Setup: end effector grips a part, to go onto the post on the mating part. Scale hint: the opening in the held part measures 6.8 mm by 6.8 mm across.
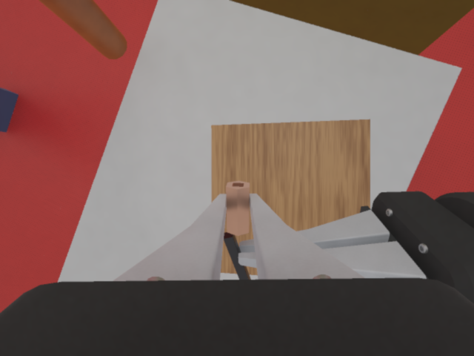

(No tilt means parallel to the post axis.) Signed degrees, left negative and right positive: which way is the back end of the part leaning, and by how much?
+17°

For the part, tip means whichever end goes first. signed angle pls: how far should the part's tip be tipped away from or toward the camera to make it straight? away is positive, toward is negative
+3°

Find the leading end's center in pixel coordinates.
(238, 229)

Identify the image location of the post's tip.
(228, 234)

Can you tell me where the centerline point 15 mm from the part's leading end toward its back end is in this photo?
(238, 207)

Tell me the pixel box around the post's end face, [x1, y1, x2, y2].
[223, 230, 233, 239]

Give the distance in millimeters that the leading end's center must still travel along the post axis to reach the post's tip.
2.3 mm

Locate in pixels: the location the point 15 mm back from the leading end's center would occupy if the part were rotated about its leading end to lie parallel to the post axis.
(231, 209)

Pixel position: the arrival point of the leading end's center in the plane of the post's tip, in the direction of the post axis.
(239, 232)
